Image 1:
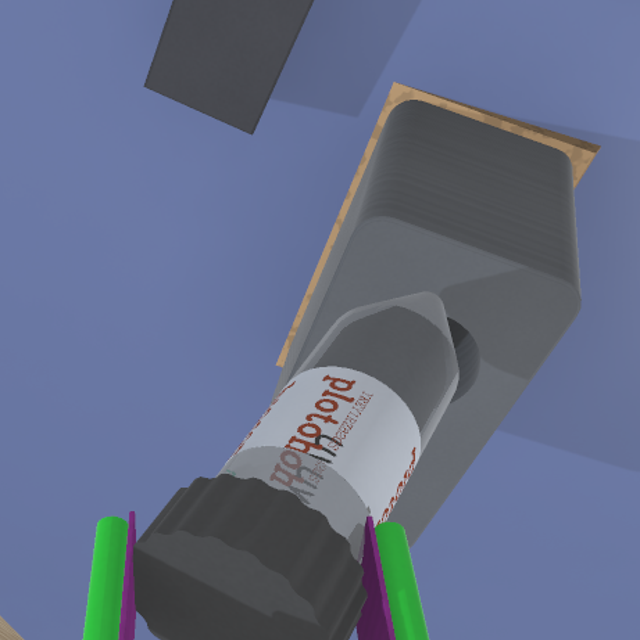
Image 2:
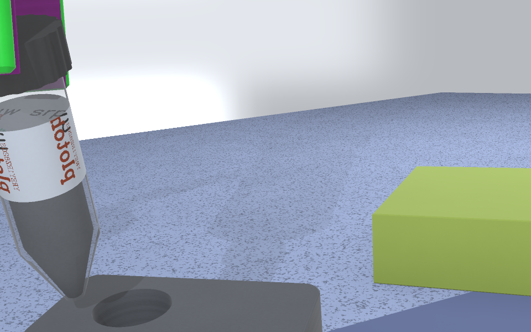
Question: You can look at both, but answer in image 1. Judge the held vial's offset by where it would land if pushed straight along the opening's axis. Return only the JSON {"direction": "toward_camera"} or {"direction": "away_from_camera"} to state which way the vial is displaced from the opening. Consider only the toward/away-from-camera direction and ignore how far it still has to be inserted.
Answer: {"direction": "toward_camera"}
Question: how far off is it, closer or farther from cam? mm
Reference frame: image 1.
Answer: closer, 16.1 mm
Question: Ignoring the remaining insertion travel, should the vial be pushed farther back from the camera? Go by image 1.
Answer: Yes.
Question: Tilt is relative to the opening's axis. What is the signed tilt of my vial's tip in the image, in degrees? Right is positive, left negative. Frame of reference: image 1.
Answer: 13°
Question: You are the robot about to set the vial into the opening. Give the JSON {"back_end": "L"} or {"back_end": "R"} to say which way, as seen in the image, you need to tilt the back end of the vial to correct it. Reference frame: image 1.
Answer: {"back_end": "R"}
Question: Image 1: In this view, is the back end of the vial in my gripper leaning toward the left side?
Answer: Yes
